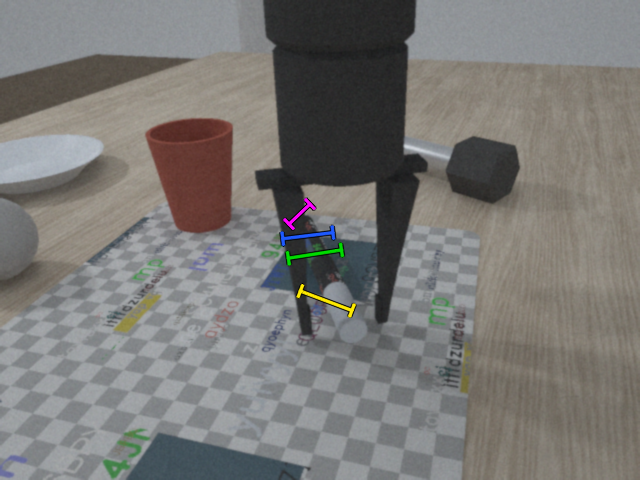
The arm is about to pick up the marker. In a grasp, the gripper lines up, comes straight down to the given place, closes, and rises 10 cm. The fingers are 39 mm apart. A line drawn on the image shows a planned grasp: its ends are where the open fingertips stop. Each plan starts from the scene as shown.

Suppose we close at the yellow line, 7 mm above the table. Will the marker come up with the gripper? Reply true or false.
false

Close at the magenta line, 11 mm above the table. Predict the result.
A finger catches its edge, and pushes it aside.
